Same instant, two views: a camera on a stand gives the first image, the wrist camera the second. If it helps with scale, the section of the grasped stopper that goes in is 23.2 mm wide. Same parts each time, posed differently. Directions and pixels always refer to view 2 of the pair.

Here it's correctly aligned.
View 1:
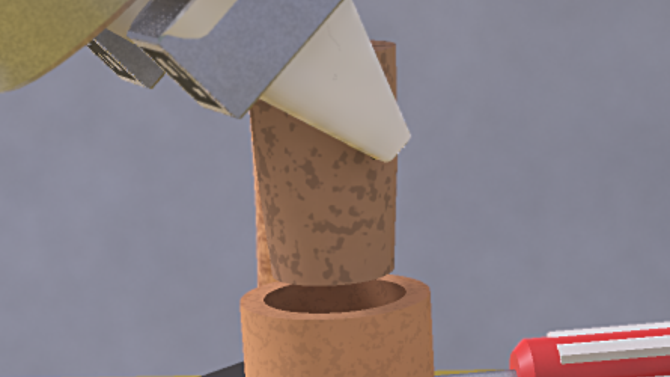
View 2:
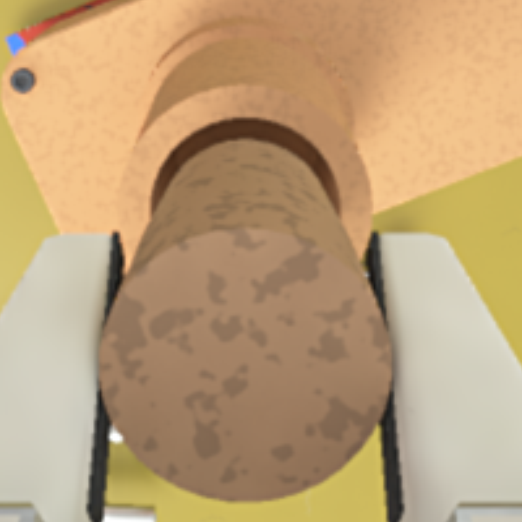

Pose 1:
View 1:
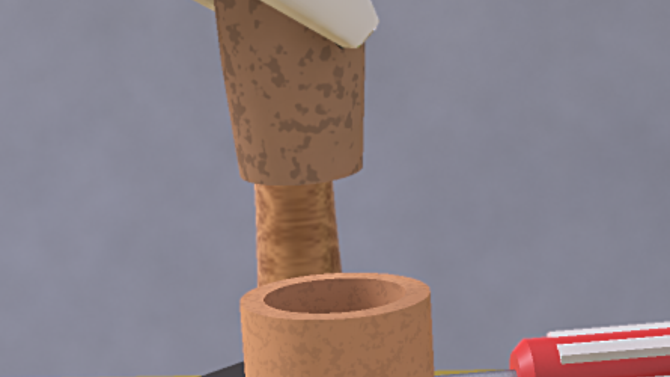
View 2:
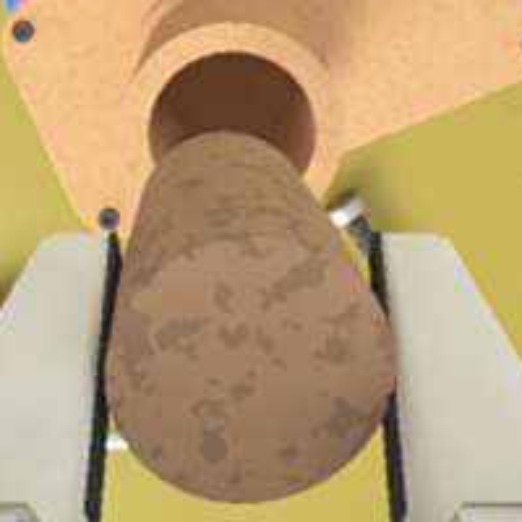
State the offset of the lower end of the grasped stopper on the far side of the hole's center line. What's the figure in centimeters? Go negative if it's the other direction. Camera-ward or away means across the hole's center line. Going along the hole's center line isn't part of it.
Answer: 0.38

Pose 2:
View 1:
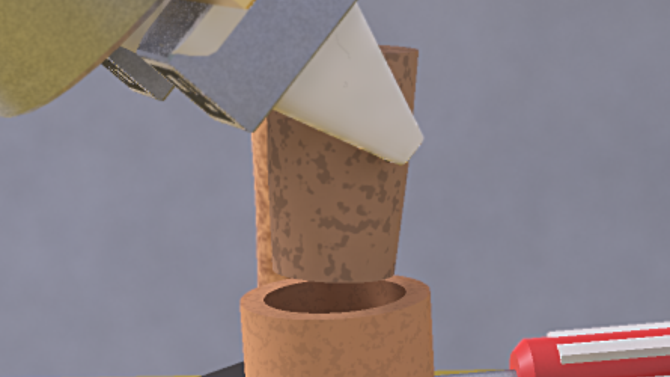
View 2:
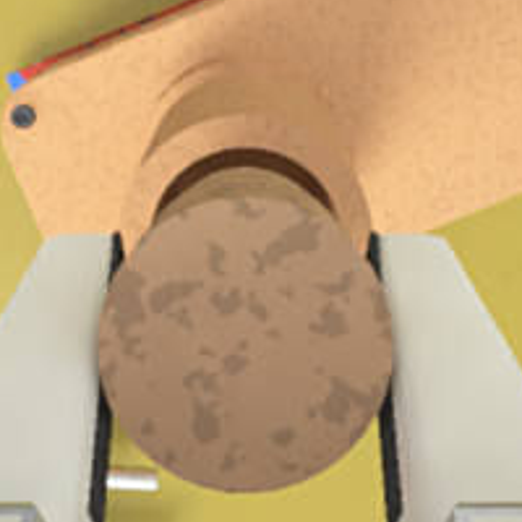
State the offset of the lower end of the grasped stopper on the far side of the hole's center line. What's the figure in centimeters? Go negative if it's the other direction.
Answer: 0.00

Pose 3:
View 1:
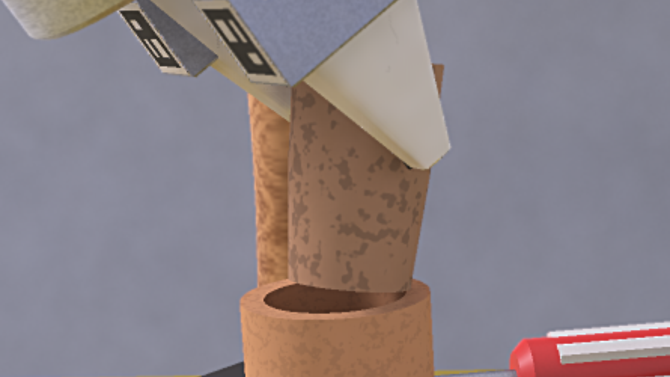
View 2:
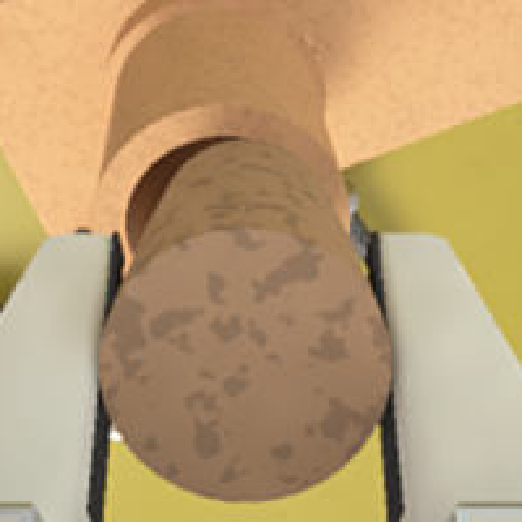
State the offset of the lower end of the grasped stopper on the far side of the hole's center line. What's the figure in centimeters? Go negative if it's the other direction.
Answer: -0.14
